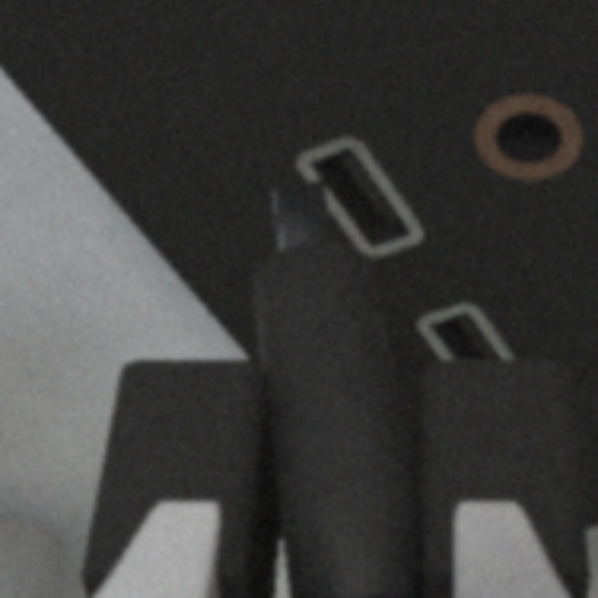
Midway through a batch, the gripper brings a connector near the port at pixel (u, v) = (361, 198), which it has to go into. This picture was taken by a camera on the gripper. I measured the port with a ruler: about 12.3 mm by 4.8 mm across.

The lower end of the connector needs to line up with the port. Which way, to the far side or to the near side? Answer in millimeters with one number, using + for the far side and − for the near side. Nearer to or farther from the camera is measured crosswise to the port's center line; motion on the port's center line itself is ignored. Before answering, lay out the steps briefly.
Tip at (301, 234), port at (361, 198)
Gap along the axis ≈ 11.3 mm
Pushed straight in, it lands at (318, 153)
Its miss has a component of 36.0 px to the near side
Scale that way ≈ 7.86 px/mm
Offset = 36.0 / 7.86 = 4.6 mm
Answer: 4.6
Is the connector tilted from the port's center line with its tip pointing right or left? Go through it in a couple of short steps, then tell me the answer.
Tip at (301, 234)
30 mm back along its center line: (342, 484)
If it were straight, that would be at (244, 502)
The difference has a component of 92.8 px right
At about 13.36 px/mm, that's 92.8 / 13.36 = 6.9 mm
Its back end leans asin(6.9 / 30) = 13° that way, so its tip points left
Answer: Left
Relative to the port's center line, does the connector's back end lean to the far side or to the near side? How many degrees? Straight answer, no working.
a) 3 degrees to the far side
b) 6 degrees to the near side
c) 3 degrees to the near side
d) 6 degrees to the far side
b
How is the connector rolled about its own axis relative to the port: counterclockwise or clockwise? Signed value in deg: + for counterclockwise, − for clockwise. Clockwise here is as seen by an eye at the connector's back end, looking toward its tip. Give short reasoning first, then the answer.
Across its tip, its midline runs from (276, 236) to (326, 231)
Matched to the port, that would run from (279, 245) to (322, 222)
So it's rolled about 29° clockwise
Answer: -29
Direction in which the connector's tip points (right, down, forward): [-0.16, -0.62, 0.77]
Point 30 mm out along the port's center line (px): (320, 436)
